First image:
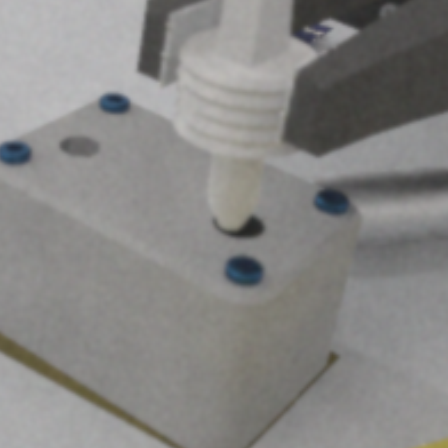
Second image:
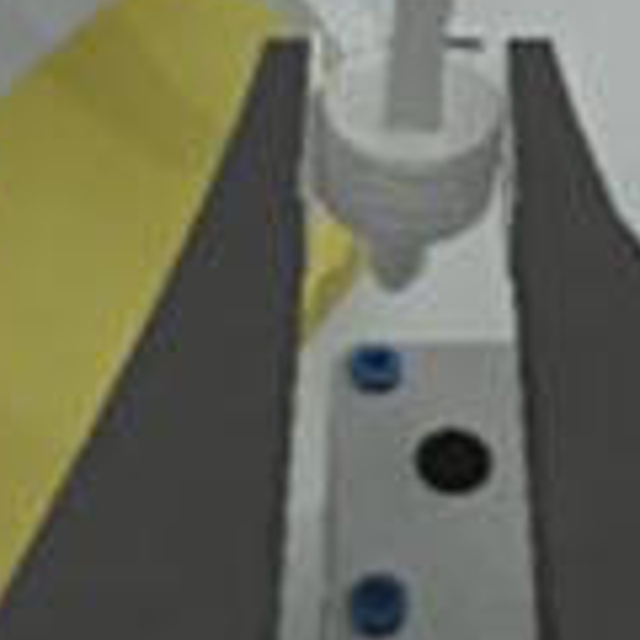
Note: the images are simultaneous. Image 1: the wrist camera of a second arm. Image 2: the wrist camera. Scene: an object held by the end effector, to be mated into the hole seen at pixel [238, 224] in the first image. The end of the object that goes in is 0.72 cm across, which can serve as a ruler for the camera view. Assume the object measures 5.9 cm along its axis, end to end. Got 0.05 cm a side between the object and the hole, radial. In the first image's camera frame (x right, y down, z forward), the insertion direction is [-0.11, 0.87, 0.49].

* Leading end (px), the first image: [229, 224]
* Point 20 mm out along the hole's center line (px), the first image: [258, 116]
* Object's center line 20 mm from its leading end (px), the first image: [245, 99]
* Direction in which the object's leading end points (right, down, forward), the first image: [-0.07, 0.88, 0.46]
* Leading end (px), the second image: [393, 282]
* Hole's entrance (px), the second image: [453, 461]
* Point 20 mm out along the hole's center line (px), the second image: [461, 334]
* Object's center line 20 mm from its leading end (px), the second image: [406, 150]
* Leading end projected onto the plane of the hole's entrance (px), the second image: [391, 344]
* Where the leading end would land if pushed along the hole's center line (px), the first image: [219, 281]
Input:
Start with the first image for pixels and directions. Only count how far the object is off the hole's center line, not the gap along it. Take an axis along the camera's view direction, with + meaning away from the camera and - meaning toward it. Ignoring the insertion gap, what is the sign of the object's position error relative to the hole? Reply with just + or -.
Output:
-
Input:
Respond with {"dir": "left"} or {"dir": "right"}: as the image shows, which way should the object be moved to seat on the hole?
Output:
{"dir": "right"}
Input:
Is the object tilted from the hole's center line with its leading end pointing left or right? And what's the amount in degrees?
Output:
2° right
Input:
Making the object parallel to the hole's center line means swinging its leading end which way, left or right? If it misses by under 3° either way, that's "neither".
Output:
neither
